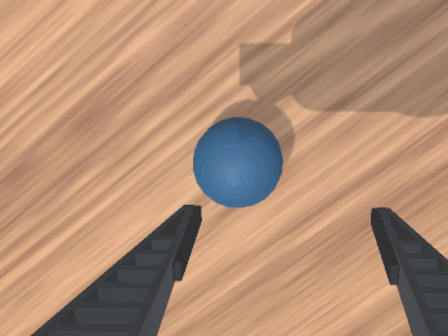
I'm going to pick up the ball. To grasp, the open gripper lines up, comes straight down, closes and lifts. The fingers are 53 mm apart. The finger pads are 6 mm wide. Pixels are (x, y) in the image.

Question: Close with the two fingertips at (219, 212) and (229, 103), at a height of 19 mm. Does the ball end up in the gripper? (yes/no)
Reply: yes
